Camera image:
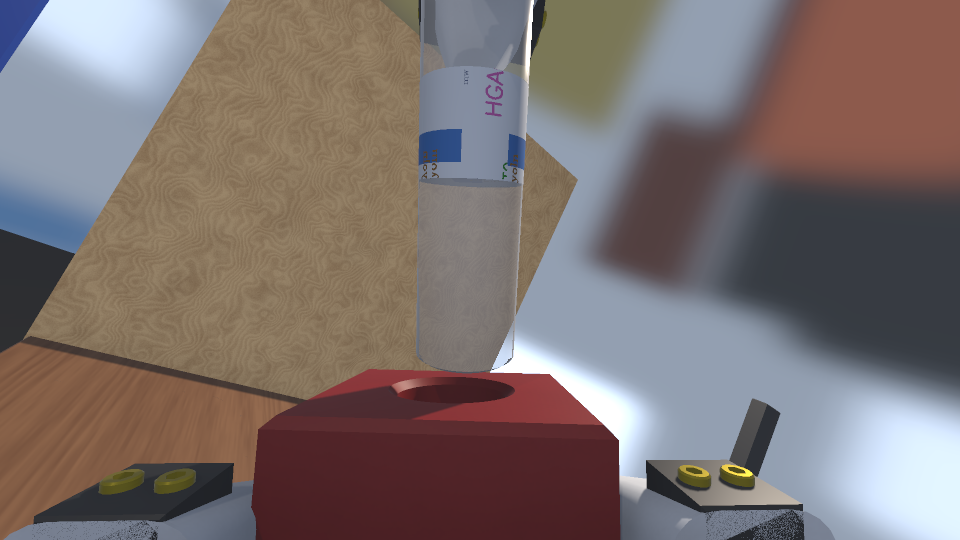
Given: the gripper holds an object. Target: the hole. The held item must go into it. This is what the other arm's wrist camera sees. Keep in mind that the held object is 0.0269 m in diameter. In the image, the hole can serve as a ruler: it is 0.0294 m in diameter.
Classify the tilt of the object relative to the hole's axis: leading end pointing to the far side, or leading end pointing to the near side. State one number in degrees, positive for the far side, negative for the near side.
15

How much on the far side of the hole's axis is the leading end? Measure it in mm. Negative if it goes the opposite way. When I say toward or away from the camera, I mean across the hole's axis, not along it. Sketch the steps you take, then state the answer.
Leading end at [465, 354], hole at [452, 387]
Gap along the axis ≈ 8.5 mm
Pushed straight in, it lands at [464, 386]
Its miss has a component of 2.0 px to the far side
Scale that way ≈ 0.75 px/mm
Offset = 2.0 / 0.75 = 2.7 mm
=> 2.7

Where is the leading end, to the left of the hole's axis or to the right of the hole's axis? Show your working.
Leading end at [465, 354], hole at [452, 387]
Gap along the axis ≈ 8.5 mm
Pushed straight in, it lands at [464, 386]
Its miss has a component of 11.5 px right
Scale that way ≈ 3.68 px/mm
Offset = 11.5 / 3.68 = 3.1 mm
=> right

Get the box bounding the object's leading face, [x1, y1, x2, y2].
[421, 339, 508, 373]

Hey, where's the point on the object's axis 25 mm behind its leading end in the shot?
[468, 265]

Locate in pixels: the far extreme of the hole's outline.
[453, 377]

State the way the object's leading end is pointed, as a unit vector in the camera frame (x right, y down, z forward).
[-0.04, 0.99, 0.15]

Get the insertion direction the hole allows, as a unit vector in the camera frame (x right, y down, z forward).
[-0.03, 0.99, -0.11]

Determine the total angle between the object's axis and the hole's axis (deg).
15 degrees
